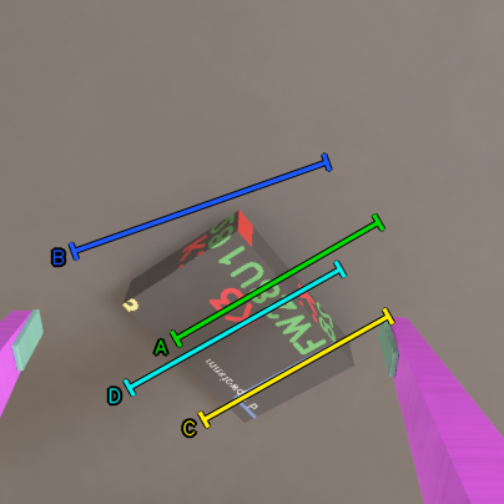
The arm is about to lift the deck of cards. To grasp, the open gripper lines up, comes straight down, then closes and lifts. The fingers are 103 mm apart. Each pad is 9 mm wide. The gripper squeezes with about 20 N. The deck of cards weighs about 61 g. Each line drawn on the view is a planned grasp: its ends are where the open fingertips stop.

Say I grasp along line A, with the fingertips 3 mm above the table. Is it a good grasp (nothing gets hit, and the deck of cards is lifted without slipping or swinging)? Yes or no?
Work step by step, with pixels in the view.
Open fingertips: (176, 338) and (378, 222)
Way in: clear.
The fingers overlap it by 13 mm from their tips.
Width at the pads: 58 mm
Once gripped, the pads press on it head-on.
Weight: about 61 g
Center of mass: (242, 322), 6 mm horizontally from the middle of where it's gripped
The pads can hold that.
Answer: Yes
